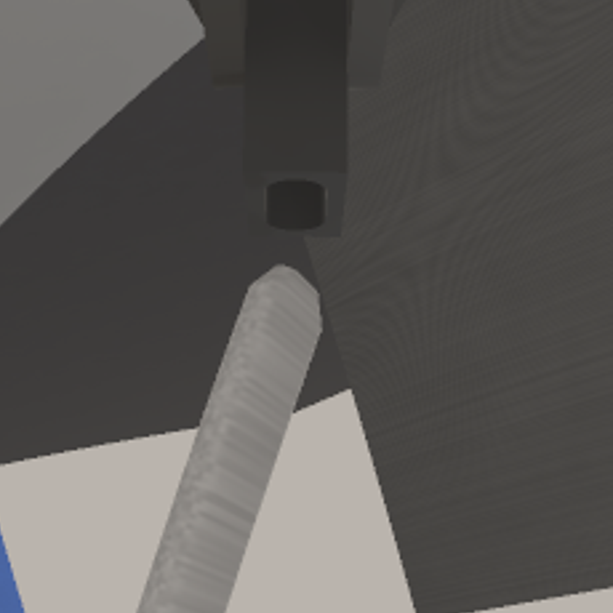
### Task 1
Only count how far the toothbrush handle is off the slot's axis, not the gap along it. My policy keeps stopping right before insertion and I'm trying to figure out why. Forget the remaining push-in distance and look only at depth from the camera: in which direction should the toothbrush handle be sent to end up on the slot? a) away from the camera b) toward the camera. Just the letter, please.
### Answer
b

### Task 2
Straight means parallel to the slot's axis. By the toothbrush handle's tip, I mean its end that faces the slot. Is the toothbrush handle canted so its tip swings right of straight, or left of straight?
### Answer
Right

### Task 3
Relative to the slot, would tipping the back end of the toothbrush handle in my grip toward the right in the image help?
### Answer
Yes

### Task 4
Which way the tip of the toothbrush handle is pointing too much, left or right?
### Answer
It points too much to the right.

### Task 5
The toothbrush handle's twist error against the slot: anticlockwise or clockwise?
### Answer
The twist error is anticlockwise.

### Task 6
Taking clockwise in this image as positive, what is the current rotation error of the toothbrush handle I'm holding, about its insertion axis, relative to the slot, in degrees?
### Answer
-30.7°

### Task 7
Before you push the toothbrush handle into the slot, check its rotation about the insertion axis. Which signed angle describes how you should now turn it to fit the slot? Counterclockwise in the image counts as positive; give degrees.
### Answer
-30.7°
